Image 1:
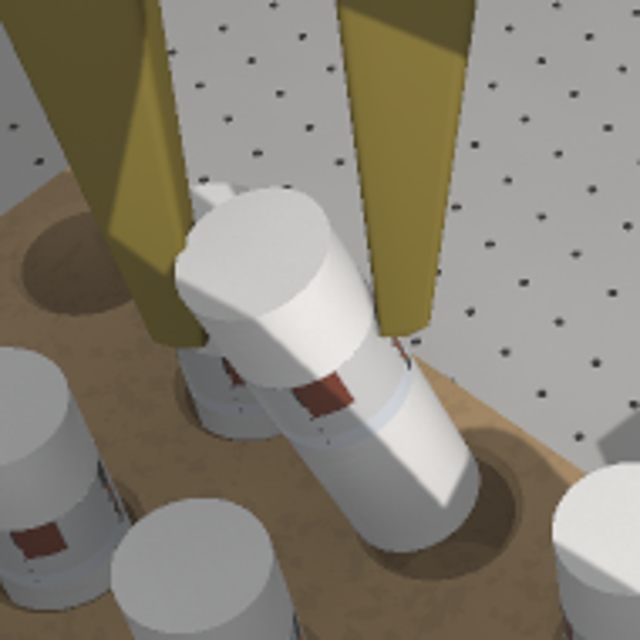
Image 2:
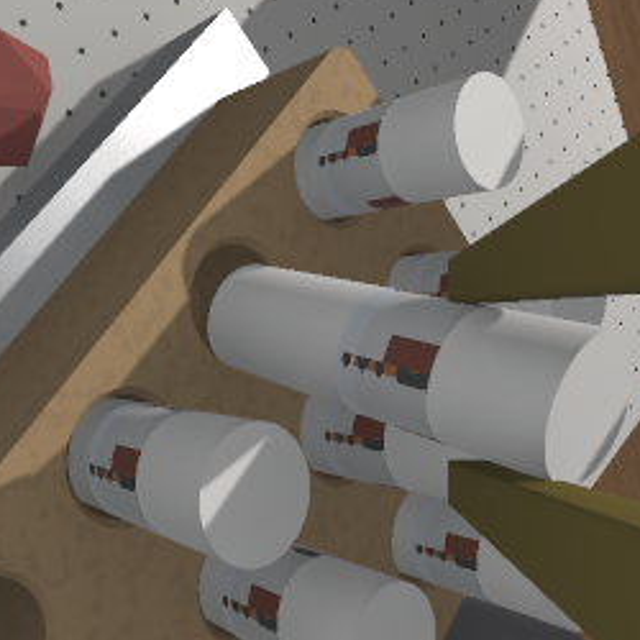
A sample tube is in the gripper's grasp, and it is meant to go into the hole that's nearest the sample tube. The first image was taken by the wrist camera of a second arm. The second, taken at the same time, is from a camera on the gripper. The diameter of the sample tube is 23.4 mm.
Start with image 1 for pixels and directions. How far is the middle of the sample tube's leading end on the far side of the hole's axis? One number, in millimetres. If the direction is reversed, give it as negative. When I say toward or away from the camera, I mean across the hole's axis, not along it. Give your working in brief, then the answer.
Image 1: leading end at [416, 494], hole at [438, 508]
Image 2: leading end at [244, 315], hole at [241, 300]
Let g be the gap along the axis, d the offset away from image 1's camera, and s the offset to the right in image 1
s ≈ -3.2 mm
In image 1 it looks 3.1 mm out along the axis: 0.58 g + 0.82 d + 0.01 s = 3.1
In image 2 it looks 0.5 mm out along the axis: 0.68 g - 0.73 d - 0.09 s = 0.5
Solving: g = 2.5 mm, d = 2.0 mm
Answer: +2.0
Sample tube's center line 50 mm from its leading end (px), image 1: [300, 324]
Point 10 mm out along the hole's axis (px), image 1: [431, 474]
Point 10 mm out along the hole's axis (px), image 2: [274, 298]
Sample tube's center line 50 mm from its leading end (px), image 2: [468, 376]
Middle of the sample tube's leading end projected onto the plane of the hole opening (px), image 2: [237, 316]
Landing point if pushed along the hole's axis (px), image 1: [417, 502]
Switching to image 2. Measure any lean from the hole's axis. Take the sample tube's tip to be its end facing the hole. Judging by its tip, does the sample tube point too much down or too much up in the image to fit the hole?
up
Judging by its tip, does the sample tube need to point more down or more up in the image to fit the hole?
down
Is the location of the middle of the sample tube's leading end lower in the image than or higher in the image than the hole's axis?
Lower
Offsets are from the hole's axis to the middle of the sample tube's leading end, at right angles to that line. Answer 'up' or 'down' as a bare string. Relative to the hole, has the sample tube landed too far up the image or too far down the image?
down
